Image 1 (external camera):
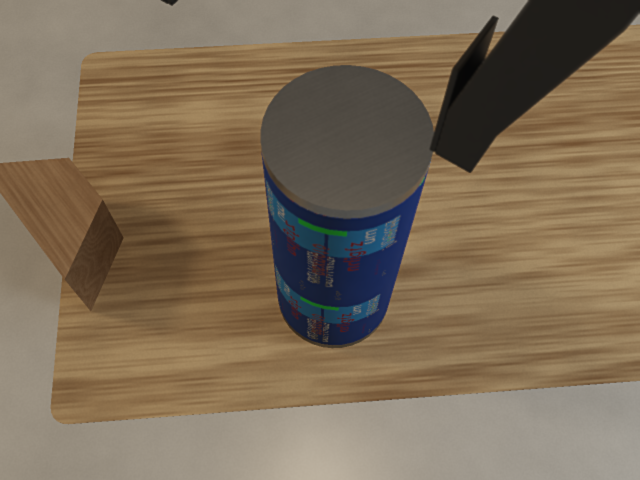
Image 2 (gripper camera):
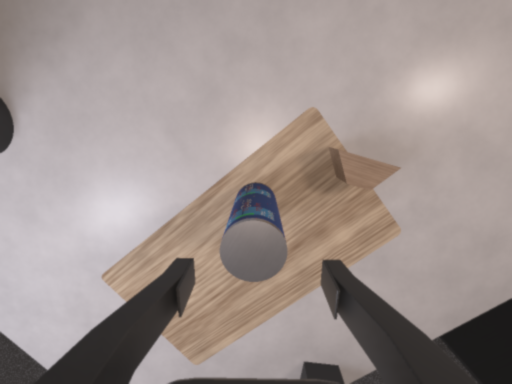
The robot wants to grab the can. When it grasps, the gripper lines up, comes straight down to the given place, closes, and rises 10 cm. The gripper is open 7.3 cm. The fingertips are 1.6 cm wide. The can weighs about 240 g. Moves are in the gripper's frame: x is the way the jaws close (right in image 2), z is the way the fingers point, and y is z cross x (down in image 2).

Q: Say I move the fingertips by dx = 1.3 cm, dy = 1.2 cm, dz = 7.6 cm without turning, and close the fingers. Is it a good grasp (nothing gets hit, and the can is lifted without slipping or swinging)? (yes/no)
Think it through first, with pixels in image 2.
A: Open fingertips: [232, 234] and [314, 235]
Their height above the table: 10.5 cm
Way in: a finger hits the can at [227, 258].
Answer: no
